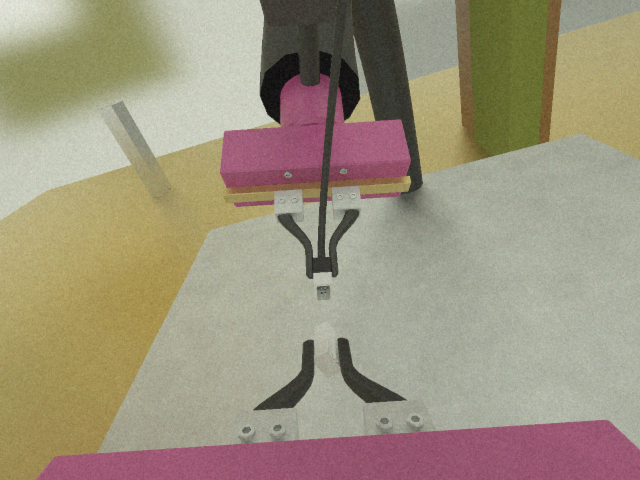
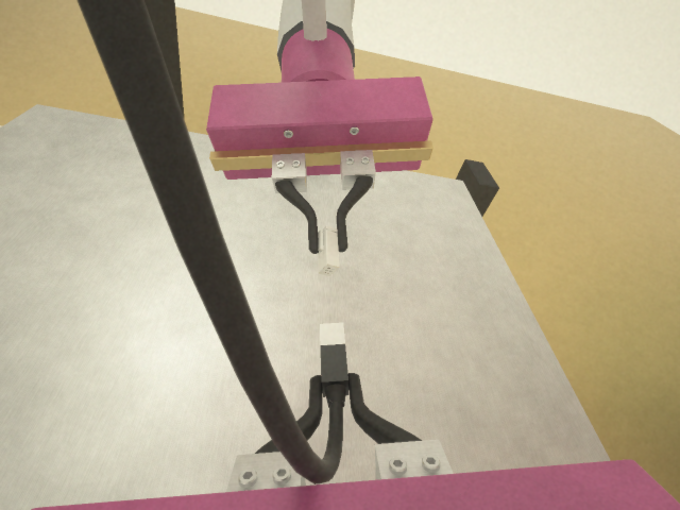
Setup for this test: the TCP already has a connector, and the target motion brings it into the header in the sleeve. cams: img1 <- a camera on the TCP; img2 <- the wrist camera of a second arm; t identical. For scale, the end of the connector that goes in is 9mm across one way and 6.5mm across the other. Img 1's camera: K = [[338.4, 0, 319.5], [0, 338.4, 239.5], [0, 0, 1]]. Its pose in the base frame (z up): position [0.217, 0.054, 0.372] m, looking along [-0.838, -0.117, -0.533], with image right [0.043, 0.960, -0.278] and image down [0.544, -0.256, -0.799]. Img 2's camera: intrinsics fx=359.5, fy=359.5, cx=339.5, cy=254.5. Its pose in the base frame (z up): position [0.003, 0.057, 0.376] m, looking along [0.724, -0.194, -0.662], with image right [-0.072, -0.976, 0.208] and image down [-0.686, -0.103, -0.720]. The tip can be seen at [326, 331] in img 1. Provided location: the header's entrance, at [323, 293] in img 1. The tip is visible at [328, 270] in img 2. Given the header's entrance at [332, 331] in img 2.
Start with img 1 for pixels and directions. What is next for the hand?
Swing the connector's tail end 12° away from the viewer, pivoting on its tip. Roll it 31° clockwise, as seen from its tail end. Move the connector 4.0 mm away from the viewer. Then guide it straight in.
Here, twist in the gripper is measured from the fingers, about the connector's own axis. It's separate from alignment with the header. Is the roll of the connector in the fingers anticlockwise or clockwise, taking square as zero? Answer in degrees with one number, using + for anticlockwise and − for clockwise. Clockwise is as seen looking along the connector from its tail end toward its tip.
31
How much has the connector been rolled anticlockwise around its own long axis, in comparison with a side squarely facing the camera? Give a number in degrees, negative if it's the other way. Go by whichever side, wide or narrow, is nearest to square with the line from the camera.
32
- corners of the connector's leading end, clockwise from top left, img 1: [313, 327], [326, 320], [338, 334], [325, 341]
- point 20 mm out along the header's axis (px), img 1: [325, 321]
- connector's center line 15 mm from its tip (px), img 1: [326, 354]
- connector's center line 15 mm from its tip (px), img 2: [327, 243]
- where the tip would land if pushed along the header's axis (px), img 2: [332, 326]
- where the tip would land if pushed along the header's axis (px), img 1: [323, 287]
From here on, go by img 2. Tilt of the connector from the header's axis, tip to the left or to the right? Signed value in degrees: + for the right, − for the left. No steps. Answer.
-1
